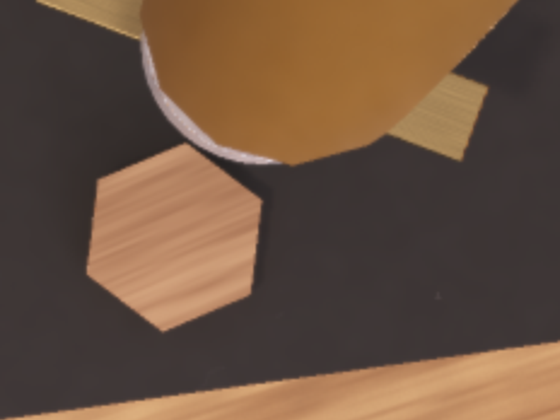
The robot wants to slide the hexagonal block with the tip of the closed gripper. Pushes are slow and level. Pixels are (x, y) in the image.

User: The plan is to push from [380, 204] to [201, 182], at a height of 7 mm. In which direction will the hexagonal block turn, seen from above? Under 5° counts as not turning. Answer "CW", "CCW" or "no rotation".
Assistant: CCW
